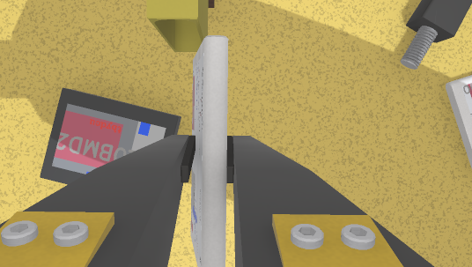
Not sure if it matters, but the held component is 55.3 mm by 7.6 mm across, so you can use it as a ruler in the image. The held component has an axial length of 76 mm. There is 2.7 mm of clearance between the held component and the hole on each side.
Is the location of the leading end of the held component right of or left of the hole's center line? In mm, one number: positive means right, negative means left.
9.2
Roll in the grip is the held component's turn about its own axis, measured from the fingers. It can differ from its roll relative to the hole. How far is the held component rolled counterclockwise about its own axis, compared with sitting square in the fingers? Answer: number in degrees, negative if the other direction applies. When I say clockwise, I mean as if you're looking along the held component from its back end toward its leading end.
-9
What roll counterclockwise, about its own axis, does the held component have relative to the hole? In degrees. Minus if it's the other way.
-9
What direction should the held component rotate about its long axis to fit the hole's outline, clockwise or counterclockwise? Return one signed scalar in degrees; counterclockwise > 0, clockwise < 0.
9
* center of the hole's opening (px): (183, 38)
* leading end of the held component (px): (207, 49)
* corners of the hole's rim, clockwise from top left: (151, 19), (194, 19), (204, 51), (176, 51)
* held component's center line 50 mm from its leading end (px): (206, 184)
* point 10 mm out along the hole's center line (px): (182, 65)
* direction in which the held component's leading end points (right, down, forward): [0.01, -1.00, 0.01]
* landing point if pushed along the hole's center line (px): (207, 38)
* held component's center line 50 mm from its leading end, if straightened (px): (206, 184)
